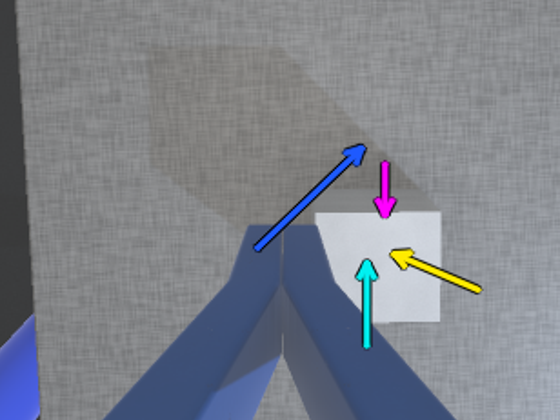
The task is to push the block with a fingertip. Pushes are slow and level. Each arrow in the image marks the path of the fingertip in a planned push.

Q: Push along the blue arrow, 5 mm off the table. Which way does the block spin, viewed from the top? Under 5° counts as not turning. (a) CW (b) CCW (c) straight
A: a
